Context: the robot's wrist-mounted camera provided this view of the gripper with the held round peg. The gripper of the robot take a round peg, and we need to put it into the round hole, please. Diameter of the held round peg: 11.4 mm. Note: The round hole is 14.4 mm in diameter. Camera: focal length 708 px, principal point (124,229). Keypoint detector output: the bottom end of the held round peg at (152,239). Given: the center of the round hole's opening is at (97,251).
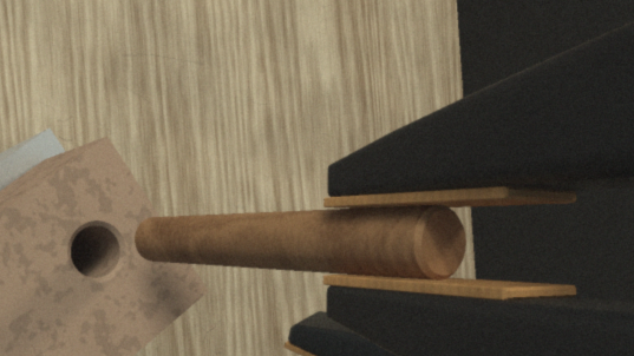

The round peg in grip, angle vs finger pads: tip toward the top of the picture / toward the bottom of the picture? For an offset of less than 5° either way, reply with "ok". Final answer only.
ok
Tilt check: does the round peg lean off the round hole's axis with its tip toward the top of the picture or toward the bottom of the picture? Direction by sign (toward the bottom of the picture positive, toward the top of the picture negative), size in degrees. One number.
0
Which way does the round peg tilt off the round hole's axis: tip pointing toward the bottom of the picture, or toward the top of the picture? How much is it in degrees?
0°
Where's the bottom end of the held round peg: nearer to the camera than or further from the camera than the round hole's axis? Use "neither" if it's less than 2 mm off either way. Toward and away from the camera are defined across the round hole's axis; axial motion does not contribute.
further
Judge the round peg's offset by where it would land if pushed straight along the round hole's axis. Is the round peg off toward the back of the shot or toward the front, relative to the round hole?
Toward the back
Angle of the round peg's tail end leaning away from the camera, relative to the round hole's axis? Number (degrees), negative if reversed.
5
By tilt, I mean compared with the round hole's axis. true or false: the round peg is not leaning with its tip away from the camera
true
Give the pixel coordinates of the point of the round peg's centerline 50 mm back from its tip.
(280,240)
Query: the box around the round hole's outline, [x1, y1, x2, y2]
[72, 225, 121, 278]
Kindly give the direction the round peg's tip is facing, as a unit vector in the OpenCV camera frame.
[-0.47, 0.01, 0.88]
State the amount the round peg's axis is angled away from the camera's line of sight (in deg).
30°
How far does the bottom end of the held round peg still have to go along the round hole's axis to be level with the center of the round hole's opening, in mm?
13.2 mm
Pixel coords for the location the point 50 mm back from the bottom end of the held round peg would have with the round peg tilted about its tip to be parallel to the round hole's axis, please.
(261,239)
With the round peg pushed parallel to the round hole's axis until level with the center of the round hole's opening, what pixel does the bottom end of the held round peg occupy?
(132,239)
